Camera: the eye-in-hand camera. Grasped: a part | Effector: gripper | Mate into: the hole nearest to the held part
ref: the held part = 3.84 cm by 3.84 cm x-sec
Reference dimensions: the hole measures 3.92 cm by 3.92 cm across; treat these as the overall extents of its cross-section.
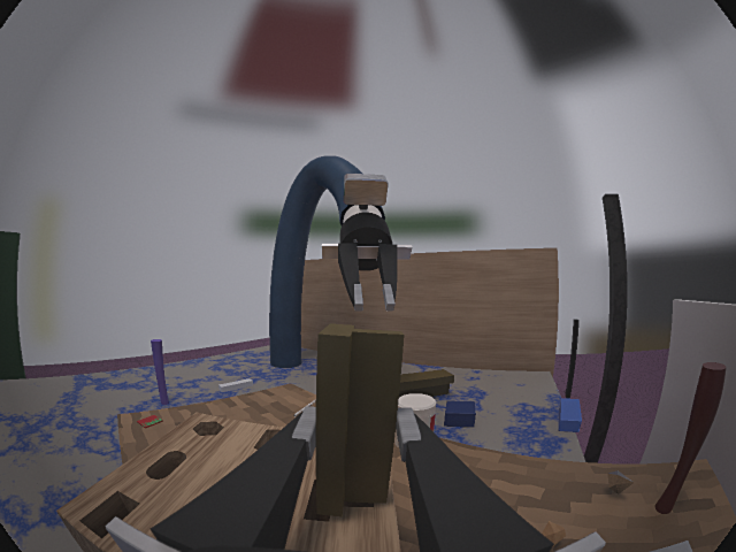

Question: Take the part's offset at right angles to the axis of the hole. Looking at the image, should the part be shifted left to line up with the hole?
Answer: Yes
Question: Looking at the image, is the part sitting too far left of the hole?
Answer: No
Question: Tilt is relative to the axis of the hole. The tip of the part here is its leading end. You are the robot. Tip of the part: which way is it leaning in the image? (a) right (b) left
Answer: b
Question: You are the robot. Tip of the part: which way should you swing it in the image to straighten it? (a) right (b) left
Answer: a
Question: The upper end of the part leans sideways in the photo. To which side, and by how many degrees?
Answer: Right, 4°
